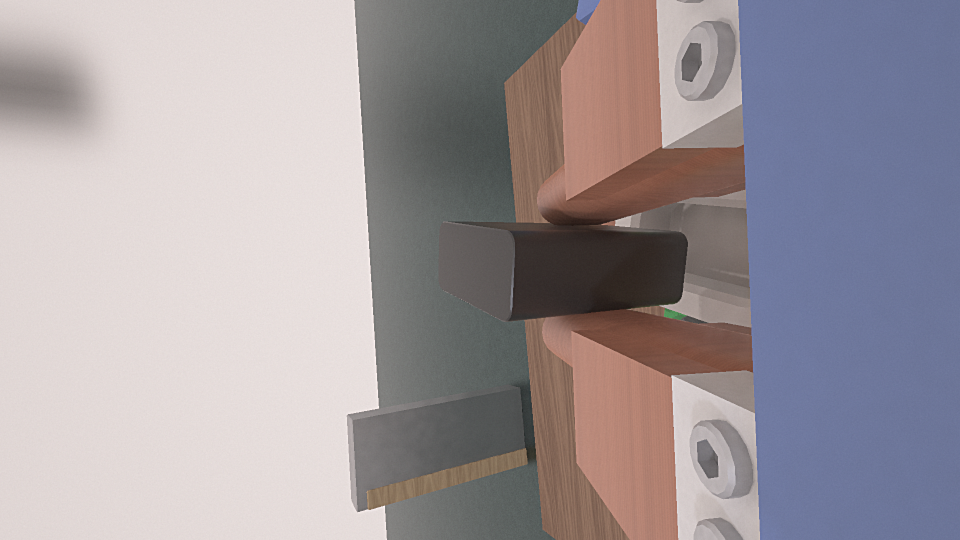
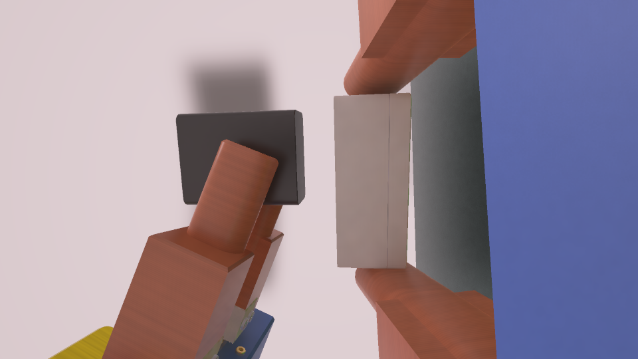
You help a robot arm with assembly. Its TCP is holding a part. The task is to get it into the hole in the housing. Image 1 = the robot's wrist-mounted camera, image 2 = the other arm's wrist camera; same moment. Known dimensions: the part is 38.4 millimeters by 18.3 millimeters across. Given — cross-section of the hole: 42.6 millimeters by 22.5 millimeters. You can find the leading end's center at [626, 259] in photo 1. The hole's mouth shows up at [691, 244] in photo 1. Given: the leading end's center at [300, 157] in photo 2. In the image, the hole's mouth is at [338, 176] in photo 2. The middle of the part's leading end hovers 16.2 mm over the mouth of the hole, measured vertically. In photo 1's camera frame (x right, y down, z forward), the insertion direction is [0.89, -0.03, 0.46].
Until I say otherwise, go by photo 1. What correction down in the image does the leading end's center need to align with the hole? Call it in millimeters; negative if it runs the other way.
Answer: -4
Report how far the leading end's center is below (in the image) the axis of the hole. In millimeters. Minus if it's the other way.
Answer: 4
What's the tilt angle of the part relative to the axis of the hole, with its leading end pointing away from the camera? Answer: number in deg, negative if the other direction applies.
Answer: 0
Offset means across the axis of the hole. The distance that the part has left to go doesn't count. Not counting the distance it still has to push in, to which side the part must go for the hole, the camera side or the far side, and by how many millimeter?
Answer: To the camera side, 8 mm.
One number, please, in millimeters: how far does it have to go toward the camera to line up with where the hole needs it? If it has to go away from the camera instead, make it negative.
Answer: +8 mm
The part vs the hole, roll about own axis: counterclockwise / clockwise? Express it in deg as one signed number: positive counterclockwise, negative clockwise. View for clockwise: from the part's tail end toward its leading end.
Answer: 3
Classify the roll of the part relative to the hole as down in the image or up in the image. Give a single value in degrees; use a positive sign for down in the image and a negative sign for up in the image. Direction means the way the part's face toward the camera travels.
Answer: -3
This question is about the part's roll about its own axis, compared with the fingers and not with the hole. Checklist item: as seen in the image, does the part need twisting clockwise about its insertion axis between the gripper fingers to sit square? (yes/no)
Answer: No
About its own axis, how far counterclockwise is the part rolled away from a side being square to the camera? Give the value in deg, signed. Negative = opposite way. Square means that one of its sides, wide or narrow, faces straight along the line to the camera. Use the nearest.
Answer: -9
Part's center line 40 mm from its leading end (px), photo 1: [503, 263]
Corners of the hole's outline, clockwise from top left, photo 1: [638, 199], [779, 211], [760, 304], [629, 268]
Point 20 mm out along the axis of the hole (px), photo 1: [639, 245]
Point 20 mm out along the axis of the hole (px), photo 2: [290, 177]
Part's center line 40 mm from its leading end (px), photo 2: [210, 158]
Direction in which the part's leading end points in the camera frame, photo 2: [0.99, -0.01, -0.12]
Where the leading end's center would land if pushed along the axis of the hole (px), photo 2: [338, 156]
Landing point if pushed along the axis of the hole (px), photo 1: [666, 258]
